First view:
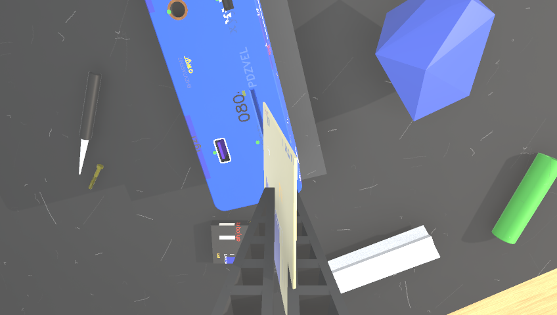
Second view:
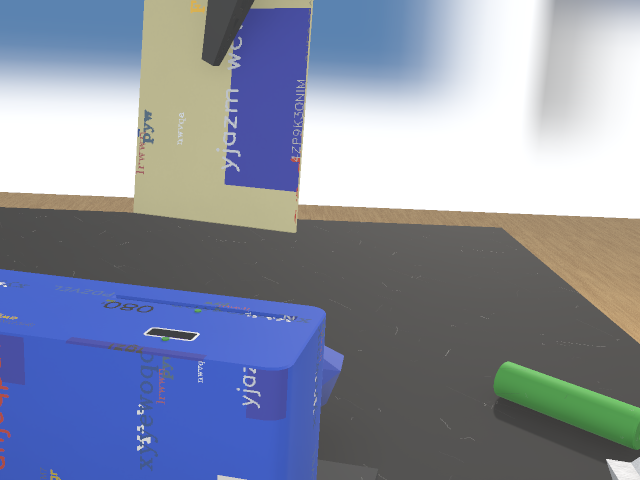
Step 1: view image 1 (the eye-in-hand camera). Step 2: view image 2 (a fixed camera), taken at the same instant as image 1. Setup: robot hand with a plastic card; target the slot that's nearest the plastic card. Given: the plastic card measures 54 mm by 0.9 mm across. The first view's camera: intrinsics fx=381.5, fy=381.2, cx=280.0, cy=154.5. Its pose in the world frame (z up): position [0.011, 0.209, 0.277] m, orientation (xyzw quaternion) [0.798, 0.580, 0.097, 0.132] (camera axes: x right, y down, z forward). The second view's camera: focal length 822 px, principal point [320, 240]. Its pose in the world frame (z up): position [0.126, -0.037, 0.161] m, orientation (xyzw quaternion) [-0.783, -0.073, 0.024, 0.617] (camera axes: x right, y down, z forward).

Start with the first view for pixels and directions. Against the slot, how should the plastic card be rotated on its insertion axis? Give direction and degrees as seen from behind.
Anticlockwise 14°
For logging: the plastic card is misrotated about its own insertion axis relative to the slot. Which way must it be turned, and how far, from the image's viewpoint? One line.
counterclockwise 14 degrees
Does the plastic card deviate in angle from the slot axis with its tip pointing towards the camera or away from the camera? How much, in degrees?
away, 3°
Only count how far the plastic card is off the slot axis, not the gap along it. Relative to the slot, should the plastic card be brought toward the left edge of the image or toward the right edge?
It should be brought toward the left edge.
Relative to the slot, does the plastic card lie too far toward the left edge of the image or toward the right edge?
It lies too far toward the right edge.
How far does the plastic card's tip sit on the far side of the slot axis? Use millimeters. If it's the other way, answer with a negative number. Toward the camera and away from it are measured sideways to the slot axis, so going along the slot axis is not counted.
1.7
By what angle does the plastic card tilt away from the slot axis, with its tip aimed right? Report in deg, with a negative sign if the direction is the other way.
-7
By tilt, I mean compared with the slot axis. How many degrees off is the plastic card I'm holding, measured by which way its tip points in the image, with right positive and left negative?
-7°
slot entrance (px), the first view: [265, 140]
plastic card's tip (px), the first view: [264, 159]
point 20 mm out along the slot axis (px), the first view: [264, 152]
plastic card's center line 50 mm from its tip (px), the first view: [277, 202]
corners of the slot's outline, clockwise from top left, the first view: [250, 91], [253, 91], [279, 184], [276, 185]
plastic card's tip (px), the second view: [210, 222]
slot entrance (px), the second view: [203, 307]
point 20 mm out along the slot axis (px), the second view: [204, 240]
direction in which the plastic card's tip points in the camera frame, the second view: [-0.08, 0.99, 0.11]
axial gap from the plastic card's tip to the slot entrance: 25.4 mm
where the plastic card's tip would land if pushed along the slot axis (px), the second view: [208, 307]
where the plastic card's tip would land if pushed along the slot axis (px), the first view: [266, 143]
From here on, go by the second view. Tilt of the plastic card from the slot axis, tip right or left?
left
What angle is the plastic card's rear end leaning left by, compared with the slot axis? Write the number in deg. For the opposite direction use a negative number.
-2
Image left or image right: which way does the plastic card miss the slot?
Image right
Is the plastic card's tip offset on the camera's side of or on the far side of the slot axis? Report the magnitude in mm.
camera's side, 0.6 mm
